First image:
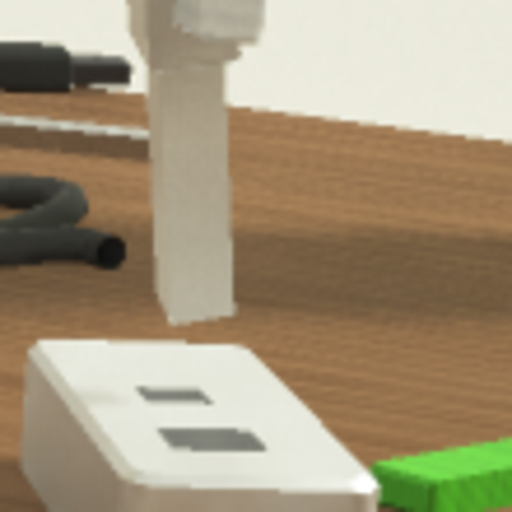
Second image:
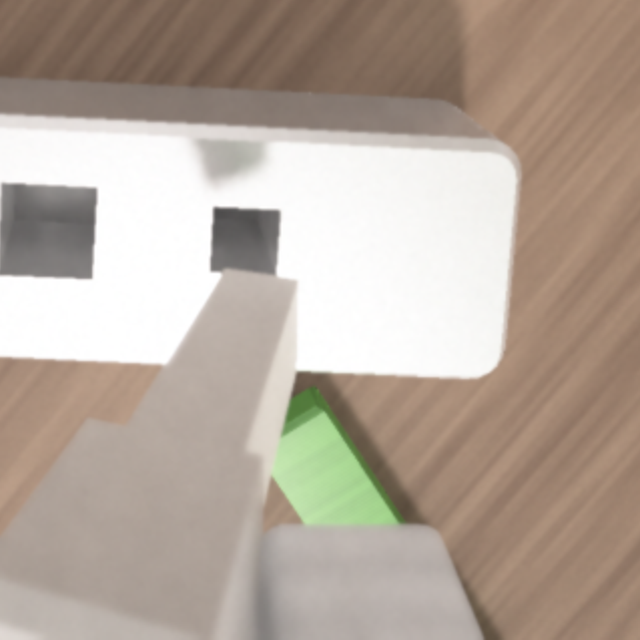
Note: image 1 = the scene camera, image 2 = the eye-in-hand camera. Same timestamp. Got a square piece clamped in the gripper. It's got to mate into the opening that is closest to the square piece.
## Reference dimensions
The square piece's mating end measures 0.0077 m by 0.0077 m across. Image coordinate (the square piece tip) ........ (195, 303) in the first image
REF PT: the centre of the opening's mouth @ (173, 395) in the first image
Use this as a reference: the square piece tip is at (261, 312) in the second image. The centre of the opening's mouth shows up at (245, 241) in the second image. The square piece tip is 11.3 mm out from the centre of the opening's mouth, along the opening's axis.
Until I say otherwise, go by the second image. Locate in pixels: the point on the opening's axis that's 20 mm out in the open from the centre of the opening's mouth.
(279, 352)
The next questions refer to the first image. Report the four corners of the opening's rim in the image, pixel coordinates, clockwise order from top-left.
(134, 387), (200, 389), (213, 404), (146, 402)
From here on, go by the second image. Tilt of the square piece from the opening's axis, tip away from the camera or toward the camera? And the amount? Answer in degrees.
17° away
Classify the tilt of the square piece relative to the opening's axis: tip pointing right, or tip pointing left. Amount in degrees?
14° right
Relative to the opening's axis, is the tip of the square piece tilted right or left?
Right
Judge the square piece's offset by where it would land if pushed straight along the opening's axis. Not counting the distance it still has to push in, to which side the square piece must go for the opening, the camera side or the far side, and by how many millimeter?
To the camera side, 1.6 mm.
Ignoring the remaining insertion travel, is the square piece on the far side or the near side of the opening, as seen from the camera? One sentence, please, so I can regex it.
It is on the far side.
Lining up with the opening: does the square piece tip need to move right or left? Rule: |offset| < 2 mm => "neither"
neither
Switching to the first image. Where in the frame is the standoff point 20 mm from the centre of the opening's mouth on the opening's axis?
(186, 231)
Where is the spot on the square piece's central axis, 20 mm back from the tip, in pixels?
(189, 158)
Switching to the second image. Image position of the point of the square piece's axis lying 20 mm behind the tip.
(222, 408)
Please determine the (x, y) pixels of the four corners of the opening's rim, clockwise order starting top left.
(212, 205), (282, 209), (277, 276), (208, 273)
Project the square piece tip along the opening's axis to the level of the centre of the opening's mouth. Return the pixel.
(244, 255)
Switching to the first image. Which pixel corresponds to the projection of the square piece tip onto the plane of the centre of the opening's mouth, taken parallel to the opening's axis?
(187, 395)
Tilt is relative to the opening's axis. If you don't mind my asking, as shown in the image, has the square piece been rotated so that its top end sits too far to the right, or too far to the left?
Its top end sits 6° too far to the left.
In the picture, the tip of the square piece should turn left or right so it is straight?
left
